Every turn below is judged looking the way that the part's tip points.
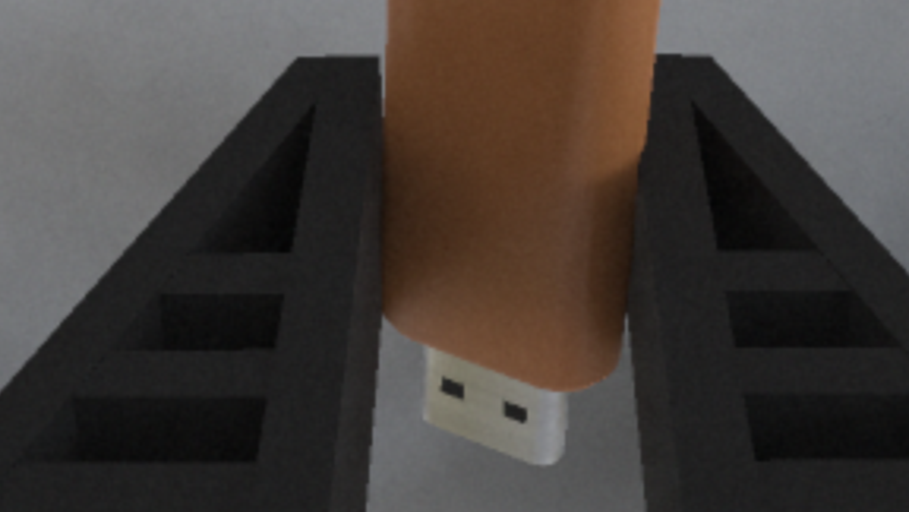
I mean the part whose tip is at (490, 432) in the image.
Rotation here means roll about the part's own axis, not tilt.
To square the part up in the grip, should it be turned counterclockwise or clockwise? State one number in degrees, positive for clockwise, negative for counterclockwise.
-26
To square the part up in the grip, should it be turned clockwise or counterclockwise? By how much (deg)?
Counterclockwise, 26°
